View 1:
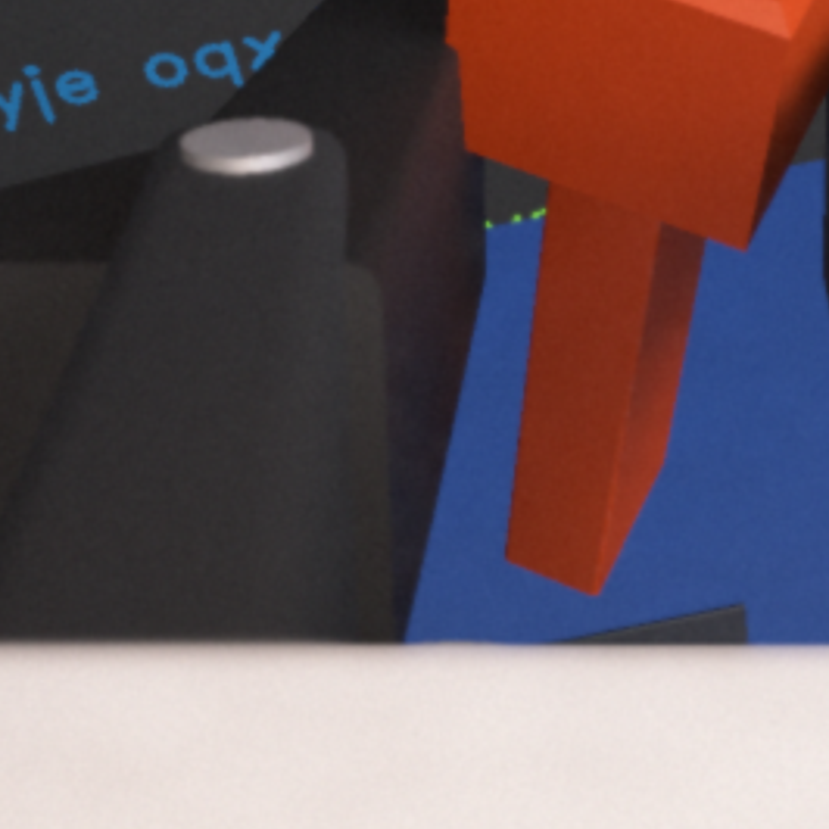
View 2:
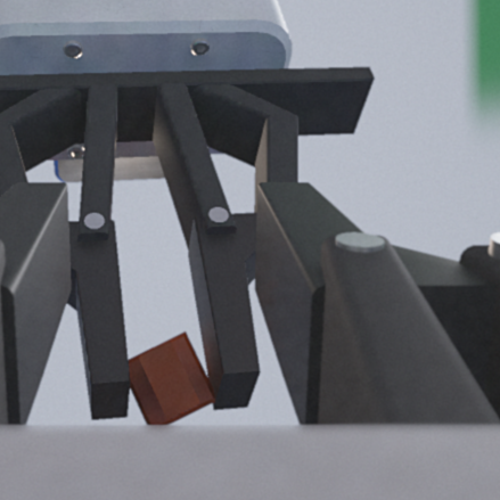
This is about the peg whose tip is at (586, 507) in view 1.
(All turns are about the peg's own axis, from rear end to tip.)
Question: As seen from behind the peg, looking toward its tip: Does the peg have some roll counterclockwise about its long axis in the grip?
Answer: No
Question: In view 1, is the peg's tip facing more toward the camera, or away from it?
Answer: Away
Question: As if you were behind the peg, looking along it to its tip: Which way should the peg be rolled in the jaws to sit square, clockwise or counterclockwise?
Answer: Counterclockwise
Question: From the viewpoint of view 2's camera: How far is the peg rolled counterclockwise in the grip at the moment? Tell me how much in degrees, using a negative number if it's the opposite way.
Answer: 21
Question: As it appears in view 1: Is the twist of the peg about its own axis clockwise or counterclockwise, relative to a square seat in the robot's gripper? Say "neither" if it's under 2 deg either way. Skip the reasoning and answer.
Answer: Clockwise
